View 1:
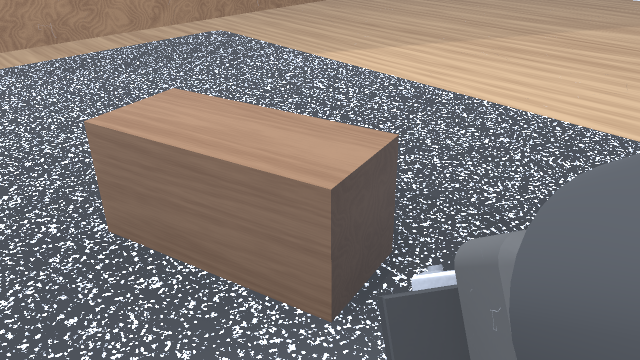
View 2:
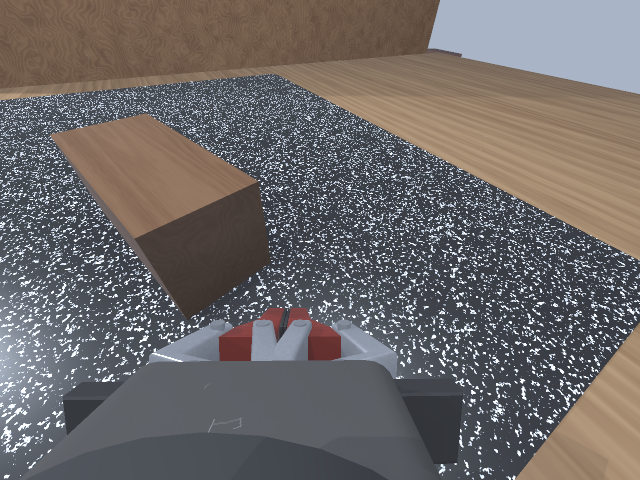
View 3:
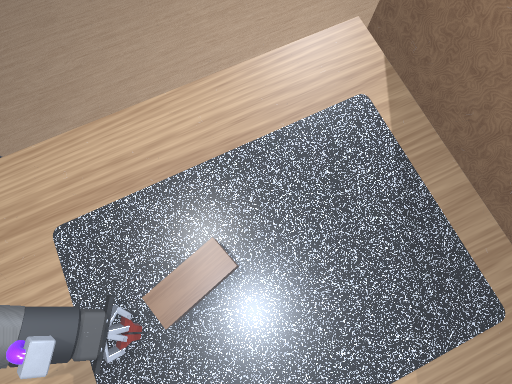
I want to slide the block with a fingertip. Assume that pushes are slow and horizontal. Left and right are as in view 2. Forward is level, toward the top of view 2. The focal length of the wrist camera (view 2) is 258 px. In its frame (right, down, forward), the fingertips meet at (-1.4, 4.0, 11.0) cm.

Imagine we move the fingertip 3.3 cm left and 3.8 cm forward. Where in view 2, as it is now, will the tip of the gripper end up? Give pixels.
(231, 264)

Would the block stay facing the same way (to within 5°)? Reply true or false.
true

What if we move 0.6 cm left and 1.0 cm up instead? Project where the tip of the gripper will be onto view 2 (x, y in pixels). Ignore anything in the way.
(271, 321)
